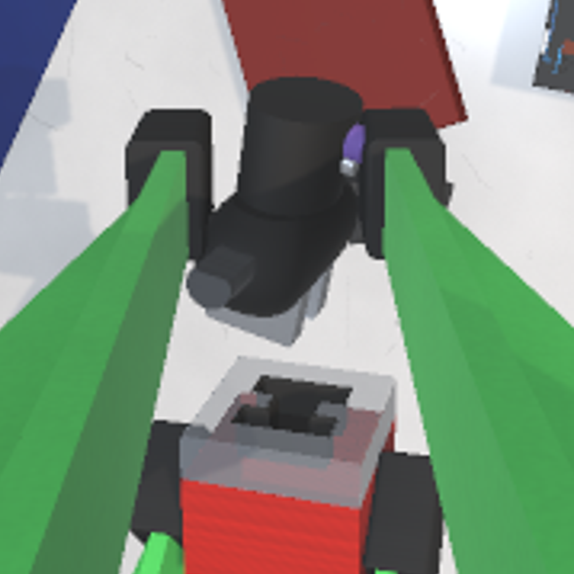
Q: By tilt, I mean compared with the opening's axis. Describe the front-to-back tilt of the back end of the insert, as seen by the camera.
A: Leaning toward the camera
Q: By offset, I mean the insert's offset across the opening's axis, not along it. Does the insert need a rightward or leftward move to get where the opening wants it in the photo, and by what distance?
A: Rightward, 4.1 mm
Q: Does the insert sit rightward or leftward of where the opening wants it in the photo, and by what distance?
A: Leftward, 4.1 mm
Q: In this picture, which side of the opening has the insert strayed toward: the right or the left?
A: It has strayed toward the left.
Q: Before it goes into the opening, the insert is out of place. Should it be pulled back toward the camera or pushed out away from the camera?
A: Pushed out
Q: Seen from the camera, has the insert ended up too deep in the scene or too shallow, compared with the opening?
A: Too shallow
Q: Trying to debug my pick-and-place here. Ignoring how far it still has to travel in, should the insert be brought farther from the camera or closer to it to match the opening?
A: Farther
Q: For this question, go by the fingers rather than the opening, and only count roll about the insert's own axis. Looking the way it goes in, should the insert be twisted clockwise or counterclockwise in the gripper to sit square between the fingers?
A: It should be twisted counterclockwise in the gripper.
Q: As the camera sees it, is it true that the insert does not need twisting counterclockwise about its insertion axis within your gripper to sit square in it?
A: No
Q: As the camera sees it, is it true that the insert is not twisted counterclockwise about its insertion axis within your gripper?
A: Yes
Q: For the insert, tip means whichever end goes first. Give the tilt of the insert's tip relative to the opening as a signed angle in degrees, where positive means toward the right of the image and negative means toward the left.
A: -10°
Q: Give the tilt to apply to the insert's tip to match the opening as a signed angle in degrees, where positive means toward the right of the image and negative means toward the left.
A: +10°
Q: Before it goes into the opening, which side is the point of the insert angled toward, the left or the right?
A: It's angled toward the left.
